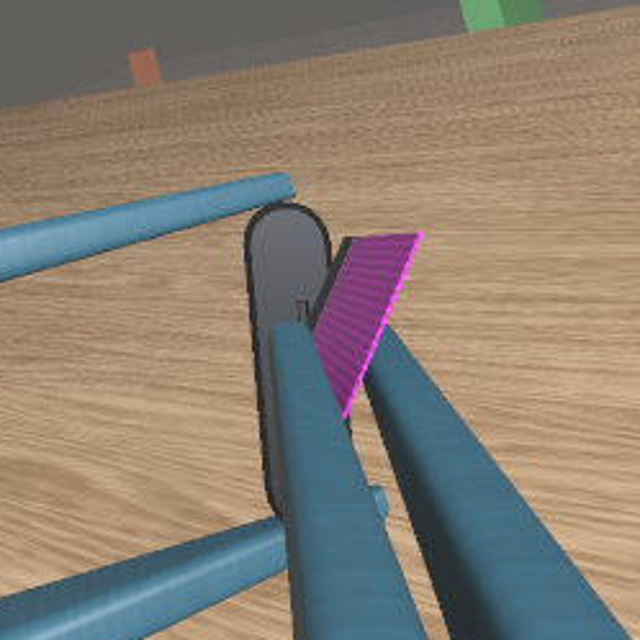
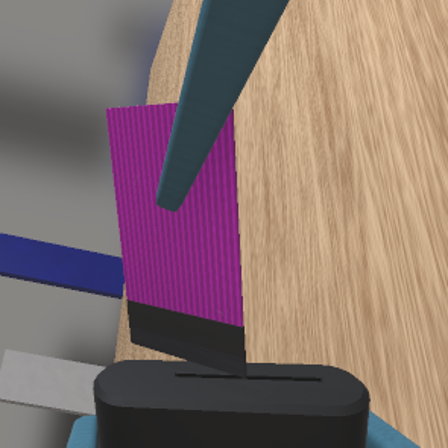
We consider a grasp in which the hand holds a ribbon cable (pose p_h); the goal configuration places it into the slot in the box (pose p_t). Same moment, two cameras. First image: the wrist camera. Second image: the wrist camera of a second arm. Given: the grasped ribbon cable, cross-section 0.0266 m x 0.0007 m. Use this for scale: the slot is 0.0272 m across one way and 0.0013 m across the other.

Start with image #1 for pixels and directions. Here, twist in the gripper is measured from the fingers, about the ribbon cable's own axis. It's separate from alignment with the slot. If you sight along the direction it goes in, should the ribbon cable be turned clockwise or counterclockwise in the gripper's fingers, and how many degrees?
Counterclockwise, 28.3 degrees
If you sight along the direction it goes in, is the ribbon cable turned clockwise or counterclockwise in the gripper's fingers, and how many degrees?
Clockwise, 28.3 degrees
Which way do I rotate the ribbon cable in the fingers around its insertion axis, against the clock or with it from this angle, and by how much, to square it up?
Against the clock, 28.3°
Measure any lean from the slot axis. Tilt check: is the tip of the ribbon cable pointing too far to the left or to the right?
left
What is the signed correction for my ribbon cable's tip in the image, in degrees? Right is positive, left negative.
3.3°
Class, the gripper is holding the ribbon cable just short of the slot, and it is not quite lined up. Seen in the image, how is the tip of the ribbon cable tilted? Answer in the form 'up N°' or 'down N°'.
down 2.4°
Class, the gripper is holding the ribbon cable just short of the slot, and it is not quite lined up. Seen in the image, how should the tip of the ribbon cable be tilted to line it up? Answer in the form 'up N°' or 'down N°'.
up 2.4°
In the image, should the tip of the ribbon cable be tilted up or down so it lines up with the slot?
up
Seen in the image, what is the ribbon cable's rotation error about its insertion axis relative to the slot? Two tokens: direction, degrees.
clockwise 30.7
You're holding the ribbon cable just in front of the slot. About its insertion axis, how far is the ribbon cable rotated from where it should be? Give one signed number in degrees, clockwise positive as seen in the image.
+30.7°
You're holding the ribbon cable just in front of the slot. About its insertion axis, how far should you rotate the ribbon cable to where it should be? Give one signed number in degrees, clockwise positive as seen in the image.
-30.7°
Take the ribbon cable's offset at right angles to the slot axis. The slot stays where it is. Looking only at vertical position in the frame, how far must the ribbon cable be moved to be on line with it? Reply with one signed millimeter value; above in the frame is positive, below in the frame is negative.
-12 mm
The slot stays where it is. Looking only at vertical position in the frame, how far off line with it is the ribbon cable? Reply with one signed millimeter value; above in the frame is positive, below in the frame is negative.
+12 mm
